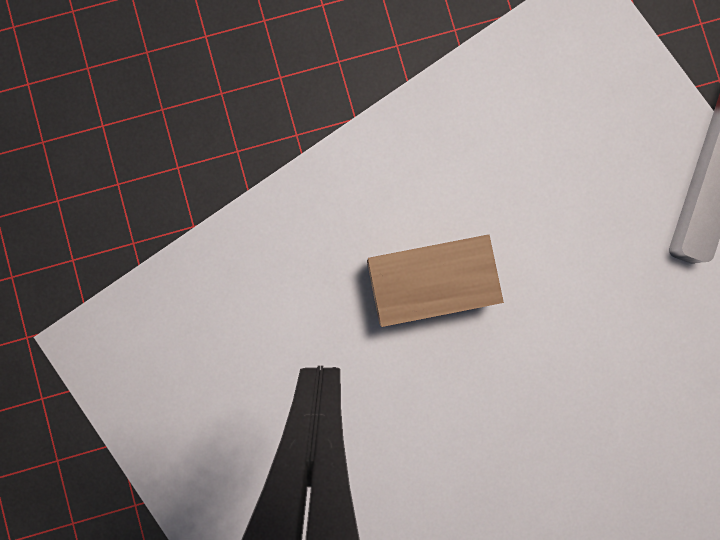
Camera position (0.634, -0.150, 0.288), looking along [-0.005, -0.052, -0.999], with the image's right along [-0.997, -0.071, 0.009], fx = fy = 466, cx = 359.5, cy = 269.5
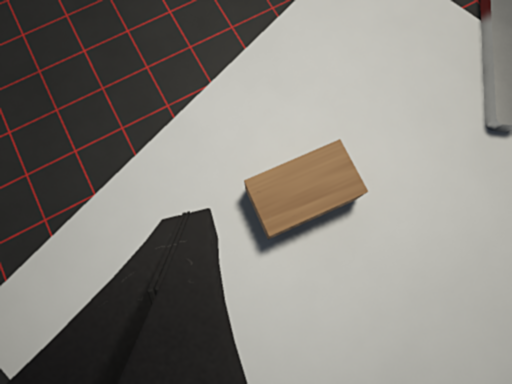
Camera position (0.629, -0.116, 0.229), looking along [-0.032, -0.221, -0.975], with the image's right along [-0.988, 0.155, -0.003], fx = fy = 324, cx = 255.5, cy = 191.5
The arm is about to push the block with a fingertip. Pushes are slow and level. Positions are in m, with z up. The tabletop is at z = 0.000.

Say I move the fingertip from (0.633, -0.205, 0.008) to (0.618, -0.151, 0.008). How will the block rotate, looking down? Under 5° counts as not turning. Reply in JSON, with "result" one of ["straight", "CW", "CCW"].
{"result": "CCW"}
